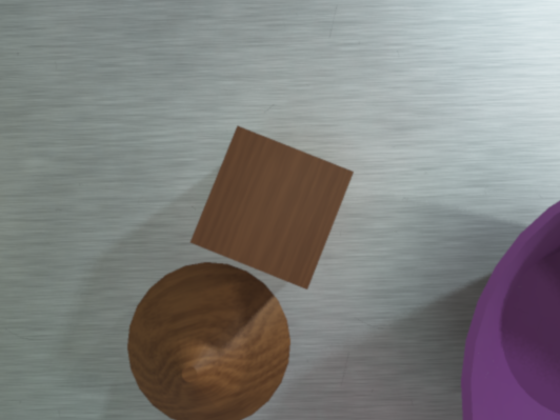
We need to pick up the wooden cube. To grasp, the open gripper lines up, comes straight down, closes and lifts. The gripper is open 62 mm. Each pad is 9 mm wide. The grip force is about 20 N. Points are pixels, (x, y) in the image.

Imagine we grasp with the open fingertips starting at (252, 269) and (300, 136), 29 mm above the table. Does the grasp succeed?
Yes.
